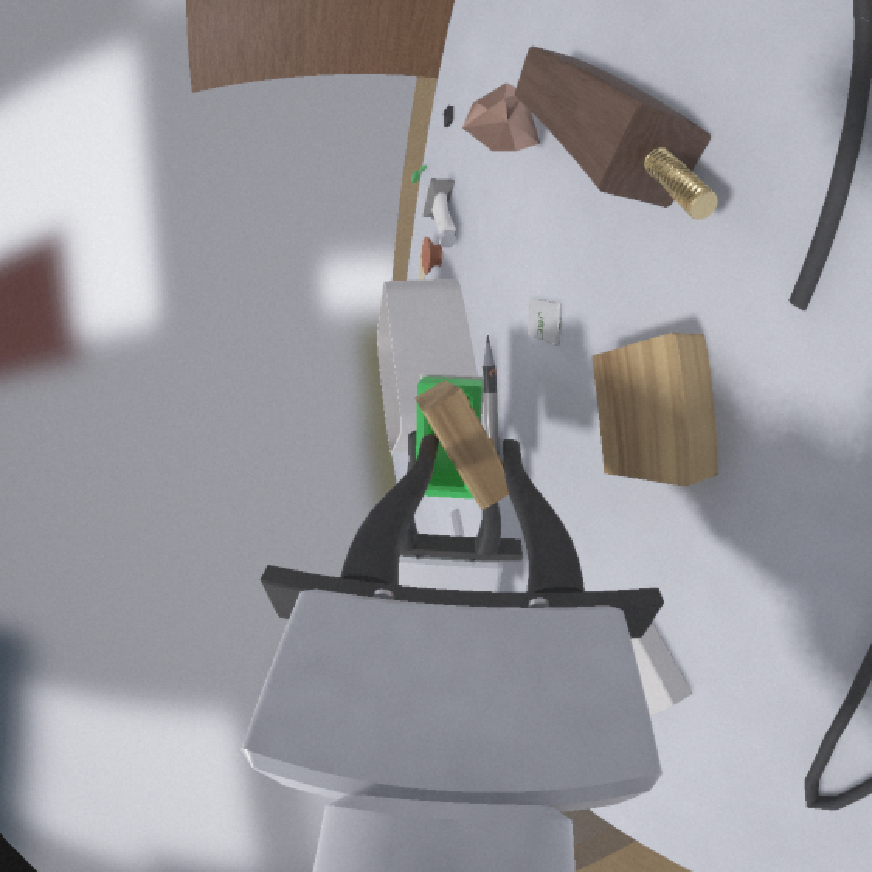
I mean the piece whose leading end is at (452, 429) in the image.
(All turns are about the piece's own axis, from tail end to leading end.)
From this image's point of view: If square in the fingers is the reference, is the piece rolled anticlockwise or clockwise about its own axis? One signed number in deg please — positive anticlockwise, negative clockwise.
+32

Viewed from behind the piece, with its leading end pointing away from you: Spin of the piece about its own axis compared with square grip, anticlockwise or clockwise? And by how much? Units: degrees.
anticlockwise, 32°

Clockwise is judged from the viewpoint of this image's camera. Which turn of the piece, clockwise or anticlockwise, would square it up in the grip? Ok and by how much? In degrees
clockwise, 32°

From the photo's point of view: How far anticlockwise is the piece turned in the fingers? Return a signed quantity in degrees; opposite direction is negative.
+32
